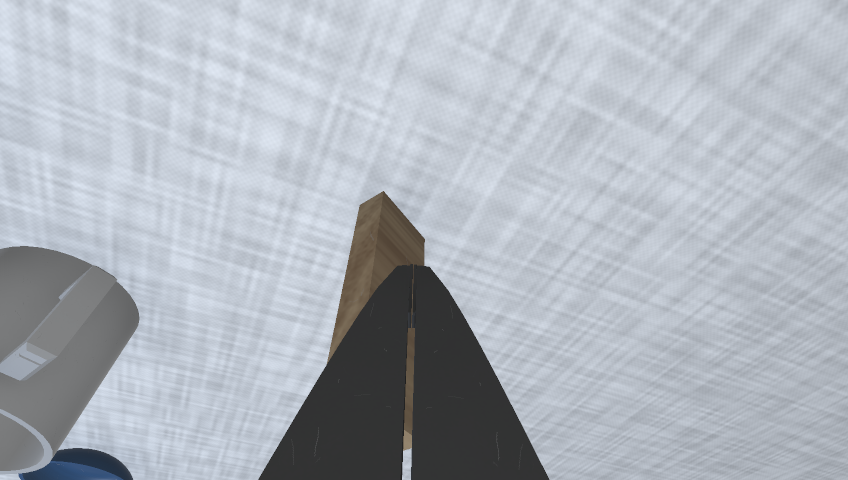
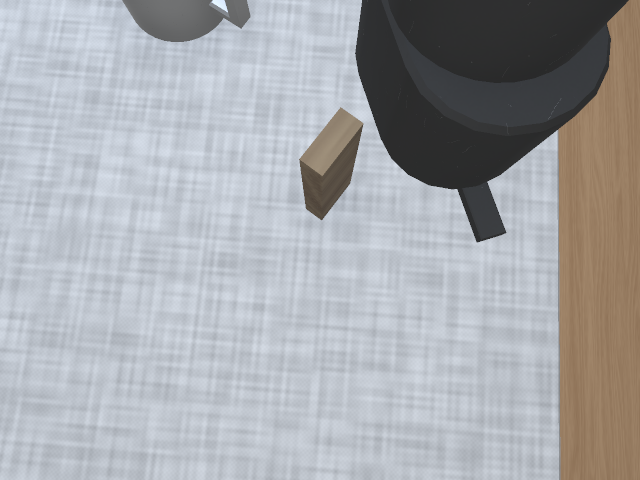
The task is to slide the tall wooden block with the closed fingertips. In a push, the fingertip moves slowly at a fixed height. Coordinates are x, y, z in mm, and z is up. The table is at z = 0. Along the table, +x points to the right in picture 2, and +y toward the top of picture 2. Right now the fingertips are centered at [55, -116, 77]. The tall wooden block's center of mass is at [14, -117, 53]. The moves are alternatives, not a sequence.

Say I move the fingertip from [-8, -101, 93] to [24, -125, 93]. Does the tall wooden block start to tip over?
Yes.

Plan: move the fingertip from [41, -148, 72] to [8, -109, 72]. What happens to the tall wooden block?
It starts to tip over.

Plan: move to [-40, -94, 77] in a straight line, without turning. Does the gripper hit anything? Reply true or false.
true
